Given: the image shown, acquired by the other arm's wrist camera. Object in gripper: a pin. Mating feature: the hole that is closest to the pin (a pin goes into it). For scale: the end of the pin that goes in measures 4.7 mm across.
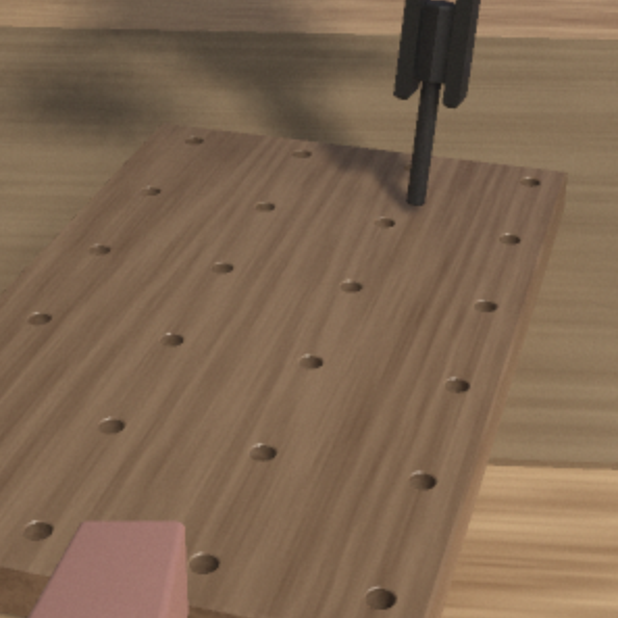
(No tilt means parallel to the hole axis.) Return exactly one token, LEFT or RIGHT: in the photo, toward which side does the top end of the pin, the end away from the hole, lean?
RIGHT

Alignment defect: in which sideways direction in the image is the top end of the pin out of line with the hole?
Right

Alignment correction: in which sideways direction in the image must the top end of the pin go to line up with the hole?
Left

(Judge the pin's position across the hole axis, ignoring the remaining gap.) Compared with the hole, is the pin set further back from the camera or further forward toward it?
Further back

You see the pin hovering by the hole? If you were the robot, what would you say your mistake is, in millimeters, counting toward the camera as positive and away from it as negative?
-6 mm

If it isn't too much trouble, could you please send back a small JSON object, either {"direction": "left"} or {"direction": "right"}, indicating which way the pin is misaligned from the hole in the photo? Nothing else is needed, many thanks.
{"direction": "right"}

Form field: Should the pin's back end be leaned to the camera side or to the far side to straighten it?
The back end should be leaned 8° to the camera side.

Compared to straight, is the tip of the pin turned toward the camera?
Yes

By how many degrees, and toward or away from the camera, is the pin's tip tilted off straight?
8 degrees, toward the camera.
